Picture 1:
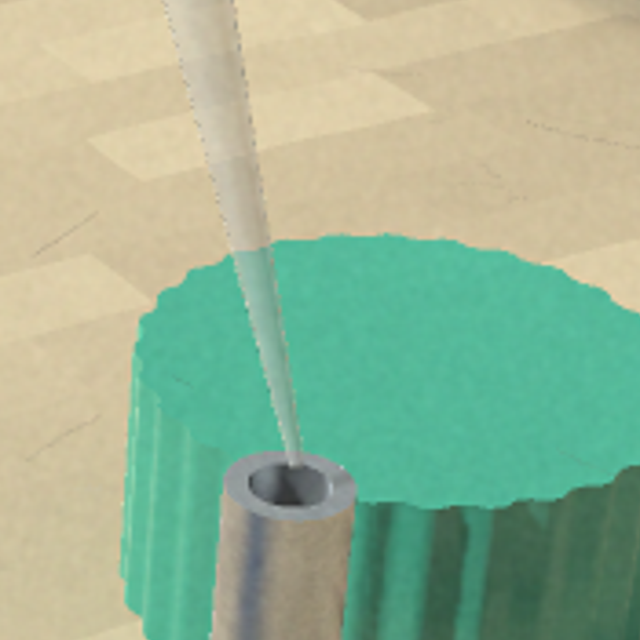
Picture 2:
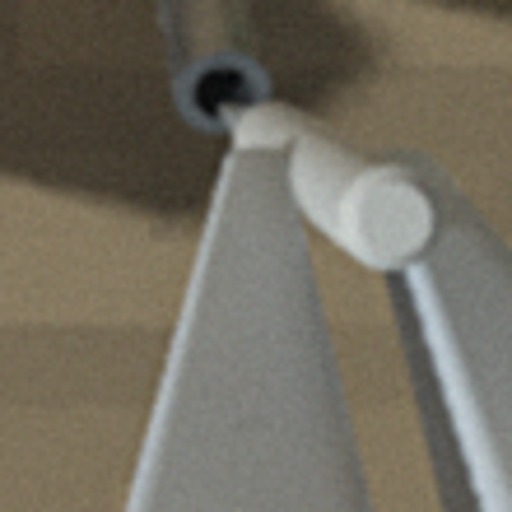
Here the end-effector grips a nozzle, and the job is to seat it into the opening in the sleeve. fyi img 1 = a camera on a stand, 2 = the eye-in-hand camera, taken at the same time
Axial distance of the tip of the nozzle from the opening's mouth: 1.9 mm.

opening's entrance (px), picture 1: (290, 485)
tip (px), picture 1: (297, 466)
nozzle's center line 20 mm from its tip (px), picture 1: (238, 186)
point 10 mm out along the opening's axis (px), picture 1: (301, 361)
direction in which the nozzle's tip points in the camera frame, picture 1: [0.21, 0.97, 0.14]
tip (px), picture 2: (224, 109)
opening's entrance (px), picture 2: (222, 92)
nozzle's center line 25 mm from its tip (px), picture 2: (256, 129)
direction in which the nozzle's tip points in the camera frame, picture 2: [0.03, 0.00, 1.00]
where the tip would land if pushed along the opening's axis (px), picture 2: (222, 98)
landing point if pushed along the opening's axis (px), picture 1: (295, 489)
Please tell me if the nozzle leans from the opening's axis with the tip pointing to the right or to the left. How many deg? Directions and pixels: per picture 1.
17° right
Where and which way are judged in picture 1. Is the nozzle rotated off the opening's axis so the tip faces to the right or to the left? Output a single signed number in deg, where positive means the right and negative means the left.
+17
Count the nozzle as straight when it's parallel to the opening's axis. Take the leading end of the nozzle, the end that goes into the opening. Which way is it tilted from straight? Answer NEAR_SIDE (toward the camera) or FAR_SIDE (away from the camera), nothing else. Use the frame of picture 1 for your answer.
NEAR_SIDE
